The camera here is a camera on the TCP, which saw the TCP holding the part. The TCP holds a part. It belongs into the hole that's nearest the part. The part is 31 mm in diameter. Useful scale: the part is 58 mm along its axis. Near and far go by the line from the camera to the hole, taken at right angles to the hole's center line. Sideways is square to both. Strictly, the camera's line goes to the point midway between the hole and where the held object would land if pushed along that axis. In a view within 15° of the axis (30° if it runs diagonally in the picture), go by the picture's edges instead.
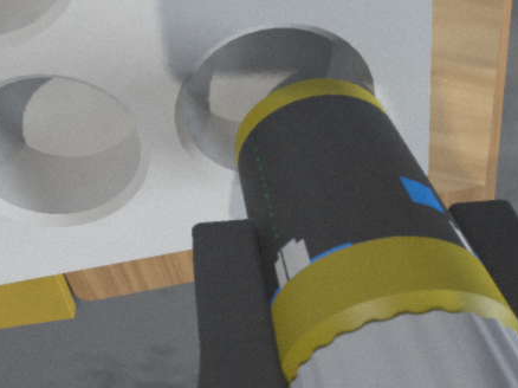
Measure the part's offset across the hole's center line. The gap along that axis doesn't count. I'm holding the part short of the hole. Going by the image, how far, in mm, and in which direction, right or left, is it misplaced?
4.7 mm, right
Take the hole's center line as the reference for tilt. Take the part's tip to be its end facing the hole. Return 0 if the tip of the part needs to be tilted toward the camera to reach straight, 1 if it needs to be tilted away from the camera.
1
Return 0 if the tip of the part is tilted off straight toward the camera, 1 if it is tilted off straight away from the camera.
0
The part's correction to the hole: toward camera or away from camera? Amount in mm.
Toward camera, 5.2 mm.
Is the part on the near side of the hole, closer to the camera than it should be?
No
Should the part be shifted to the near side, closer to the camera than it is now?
Yes
